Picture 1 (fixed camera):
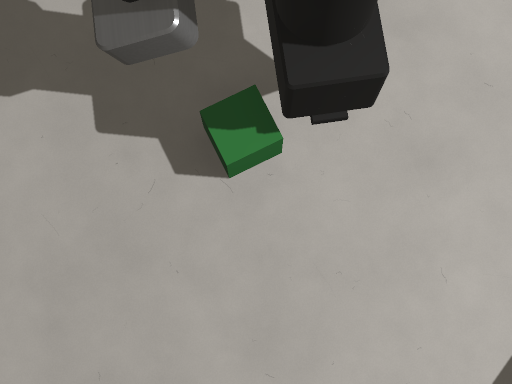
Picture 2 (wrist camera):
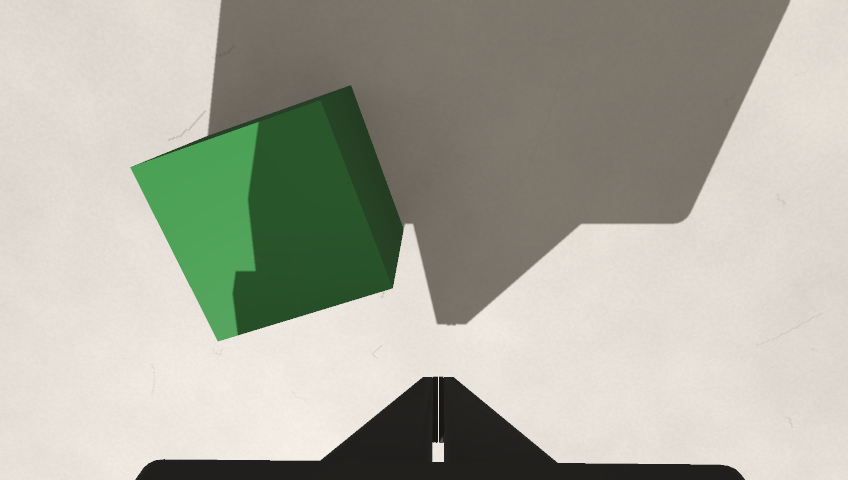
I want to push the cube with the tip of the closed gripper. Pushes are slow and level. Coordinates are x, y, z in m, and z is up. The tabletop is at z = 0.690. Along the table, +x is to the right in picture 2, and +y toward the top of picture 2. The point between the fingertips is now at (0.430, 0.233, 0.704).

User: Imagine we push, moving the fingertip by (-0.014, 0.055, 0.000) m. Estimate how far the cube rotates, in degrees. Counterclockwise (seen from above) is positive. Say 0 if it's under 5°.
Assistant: 53

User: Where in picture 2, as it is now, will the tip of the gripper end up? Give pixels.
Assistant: (374, 157)

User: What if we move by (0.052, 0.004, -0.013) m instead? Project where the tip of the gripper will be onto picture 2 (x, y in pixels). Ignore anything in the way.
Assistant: (644, 346)

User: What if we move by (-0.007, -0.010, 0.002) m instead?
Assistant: (407, 426)

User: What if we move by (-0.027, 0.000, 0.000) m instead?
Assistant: (324, 384)
